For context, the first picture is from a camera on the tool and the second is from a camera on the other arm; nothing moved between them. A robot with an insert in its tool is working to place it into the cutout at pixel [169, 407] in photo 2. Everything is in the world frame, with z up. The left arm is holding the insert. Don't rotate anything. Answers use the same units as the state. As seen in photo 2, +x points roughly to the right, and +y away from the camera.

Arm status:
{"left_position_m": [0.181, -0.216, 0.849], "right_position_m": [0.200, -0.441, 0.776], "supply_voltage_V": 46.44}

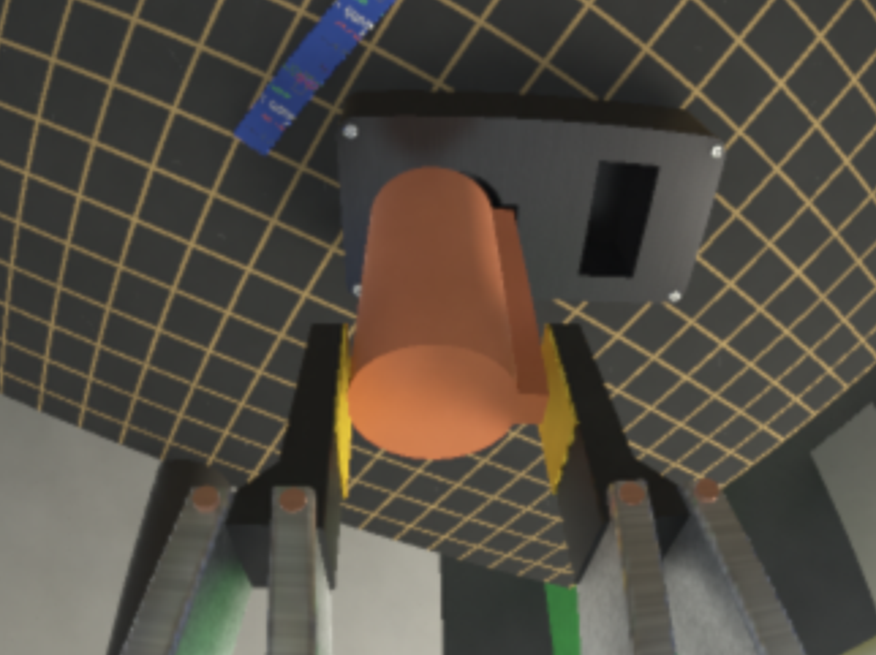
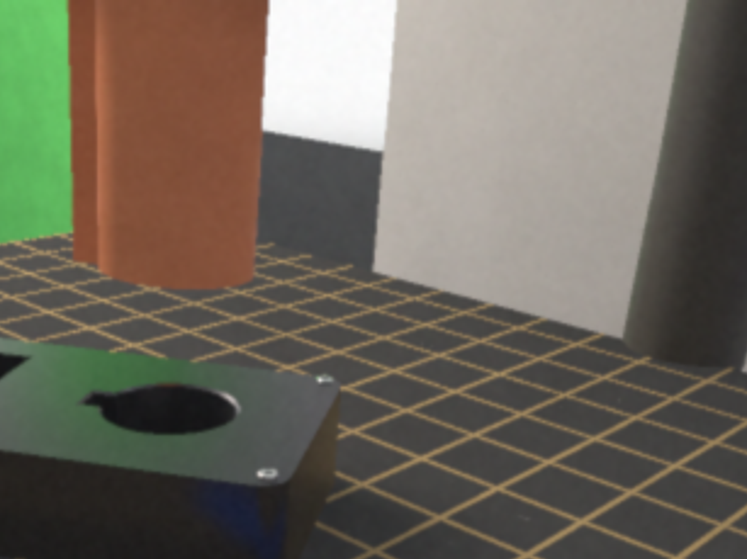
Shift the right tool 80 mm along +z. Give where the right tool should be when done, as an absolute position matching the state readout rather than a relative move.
[0.200, -0.441, 0.856]
